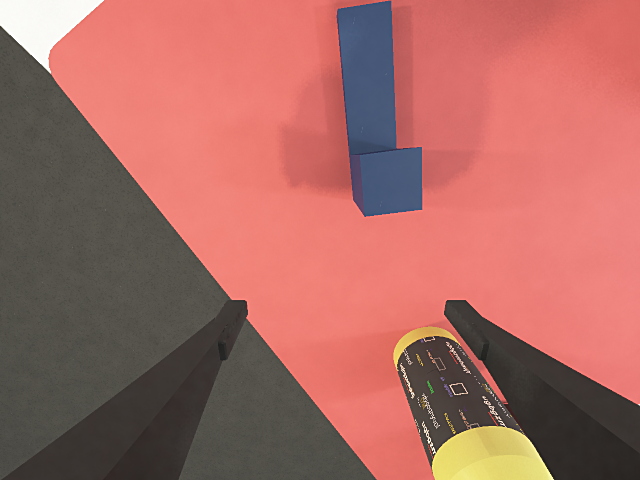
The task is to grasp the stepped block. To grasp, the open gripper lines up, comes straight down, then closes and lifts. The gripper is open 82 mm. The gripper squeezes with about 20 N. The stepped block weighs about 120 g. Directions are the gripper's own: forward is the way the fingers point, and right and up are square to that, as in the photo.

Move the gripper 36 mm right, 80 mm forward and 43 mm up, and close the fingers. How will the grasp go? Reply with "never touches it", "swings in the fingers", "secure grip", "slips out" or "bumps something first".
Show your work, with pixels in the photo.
Open fingertips: (329, 183) and (454, 182)
Their height above the table: 56 mm
Way in: clear.
The fingers overlap it by 9 mm from their tips.
Width at the pads: 37 mm
Once gripped, the pads press on it about 5° from head-on.
Weight: about 120 g
Center of mass: (377, 151), 20 mm horizontally from the middle of where it's gripped
The pads can hold that.
Answer: secure grip
